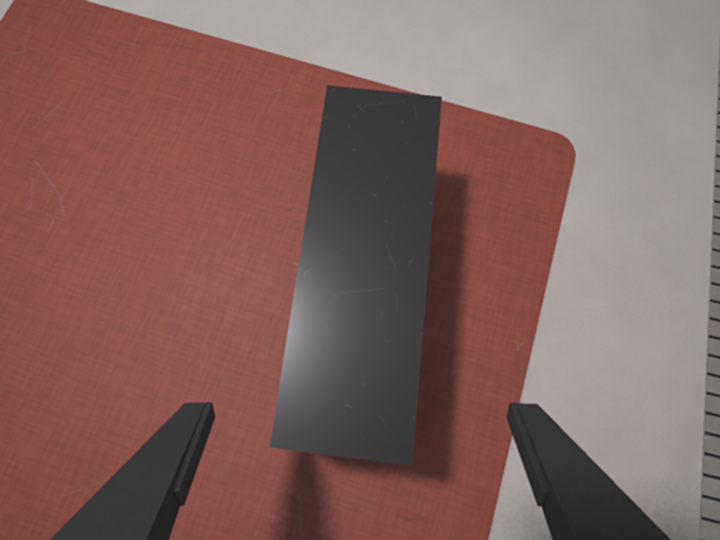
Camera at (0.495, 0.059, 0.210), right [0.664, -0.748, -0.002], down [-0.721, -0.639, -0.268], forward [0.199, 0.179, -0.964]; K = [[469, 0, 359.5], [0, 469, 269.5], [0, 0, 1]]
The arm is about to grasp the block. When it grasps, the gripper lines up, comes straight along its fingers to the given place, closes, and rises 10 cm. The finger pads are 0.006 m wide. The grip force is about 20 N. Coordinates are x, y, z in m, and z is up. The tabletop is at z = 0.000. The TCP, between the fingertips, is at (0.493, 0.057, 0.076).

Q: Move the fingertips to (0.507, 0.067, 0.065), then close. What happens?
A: The fingers miss it, and close on air.

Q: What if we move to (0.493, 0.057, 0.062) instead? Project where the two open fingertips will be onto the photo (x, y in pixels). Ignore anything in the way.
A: (228, 408) and (493, 408)

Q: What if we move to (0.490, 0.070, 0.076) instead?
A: (173, 388) and (463, 389)

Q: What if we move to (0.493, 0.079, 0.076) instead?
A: (160, 355) and (445, 355)

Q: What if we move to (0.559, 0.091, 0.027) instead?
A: (308, 227) and (501, 227)
